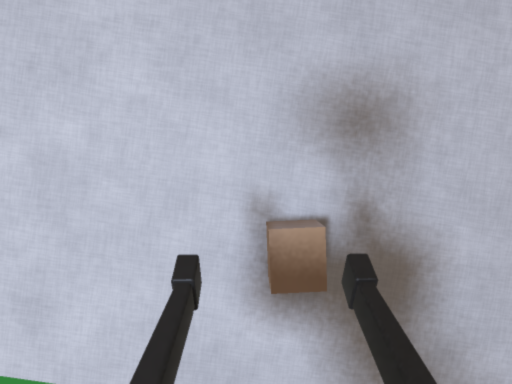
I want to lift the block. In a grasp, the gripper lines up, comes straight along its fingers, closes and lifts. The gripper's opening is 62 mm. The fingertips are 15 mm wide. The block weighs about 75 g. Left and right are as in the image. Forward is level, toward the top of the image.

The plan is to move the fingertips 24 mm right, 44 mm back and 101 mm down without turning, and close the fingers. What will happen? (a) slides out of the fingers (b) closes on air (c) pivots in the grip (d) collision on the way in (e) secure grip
b

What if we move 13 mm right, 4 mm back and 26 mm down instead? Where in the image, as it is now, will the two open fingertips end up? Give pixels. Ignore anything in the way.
(233, 261) and (354, 261)

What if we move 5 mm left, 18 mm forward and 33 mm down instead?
(198, 217) and (317, 217)

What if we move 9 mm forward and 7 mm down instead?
(202, 245) and (339, 245)

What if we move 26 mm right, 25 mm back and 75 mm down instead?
(257, 274) and (351, 274)
